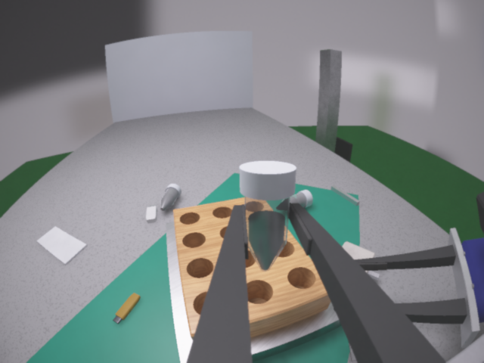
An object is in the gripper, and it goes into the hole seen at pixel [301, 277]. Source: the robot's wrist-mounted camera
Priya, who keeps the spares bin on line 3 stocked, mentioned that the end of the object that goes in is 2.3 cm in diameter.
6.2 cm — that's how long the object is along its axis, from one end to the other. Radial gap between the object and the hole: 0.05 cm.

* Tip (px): (264, 268)
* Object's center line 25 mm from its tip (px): (266, 233)
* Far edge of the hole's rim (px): (302, 267)
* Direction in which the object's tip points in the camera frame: [0.02, 0.96, 0.29]
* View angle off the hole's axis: 40.1°
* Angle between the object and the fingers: 90.0°
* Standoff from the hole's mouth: 44.4 mm
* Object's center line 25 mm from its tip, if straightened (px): (266, 237)
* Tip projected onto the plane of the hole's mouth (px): (261, 306)
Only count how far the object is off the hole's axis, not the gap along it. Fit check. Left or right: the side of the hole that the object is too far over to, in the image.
Left
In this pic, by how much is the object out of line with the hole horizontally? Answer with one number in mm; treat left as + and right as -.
+26.4 mm
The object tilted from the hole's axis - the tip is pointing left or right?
Right
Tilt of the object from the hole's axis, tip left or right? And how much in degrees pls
2.5° right
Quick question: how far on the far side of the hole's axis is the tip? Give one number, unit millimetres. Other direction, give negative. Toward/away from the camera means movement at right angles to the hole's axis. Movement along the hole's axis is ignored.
-34.5
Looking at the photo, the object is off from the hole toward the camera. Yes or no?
Yes
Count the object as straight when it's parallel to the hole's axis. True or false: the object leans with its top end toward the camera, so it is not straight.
False
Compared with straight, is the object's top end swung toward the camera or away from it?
The top end is swung away from the camera.
